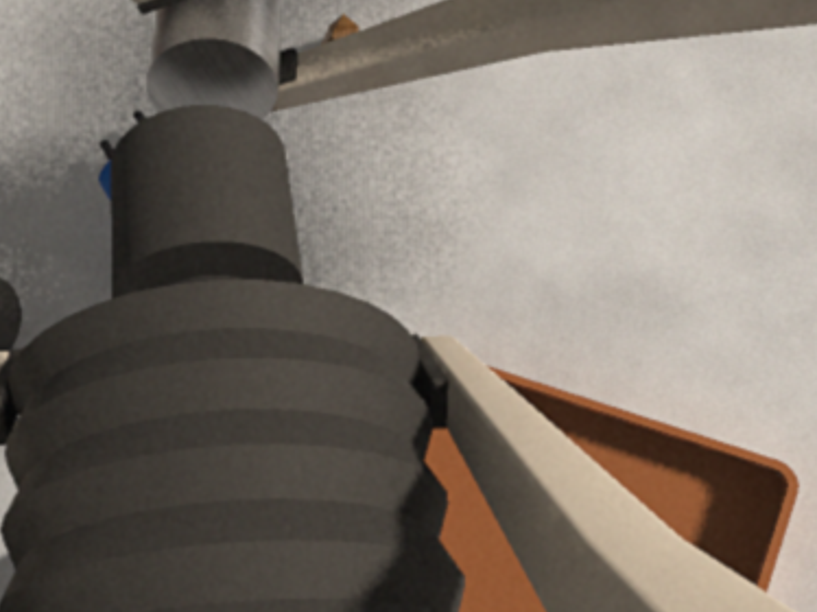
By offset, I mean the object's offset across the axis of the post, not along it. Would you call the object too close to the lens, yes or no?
No

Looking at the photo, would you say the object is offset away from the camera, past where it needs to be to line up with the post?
Yes

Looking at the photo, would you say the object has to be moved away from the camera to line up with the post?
No

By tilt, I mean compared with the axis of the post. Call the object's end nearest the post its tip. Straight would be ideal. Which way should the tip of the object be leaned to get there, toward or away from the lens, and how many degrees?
Away from the lens, 2°

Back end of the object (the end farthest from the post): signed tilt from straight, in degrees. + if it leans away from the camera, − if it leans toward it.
2°

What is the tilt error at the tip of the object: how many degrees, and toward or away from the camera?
2° toward the camera

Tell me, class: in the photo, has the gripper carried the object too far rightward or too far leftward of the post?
It has carried it too far leftward.

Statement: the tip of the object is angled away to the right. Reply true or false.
false

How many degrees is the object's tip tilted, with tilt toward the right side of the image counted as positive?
-7°
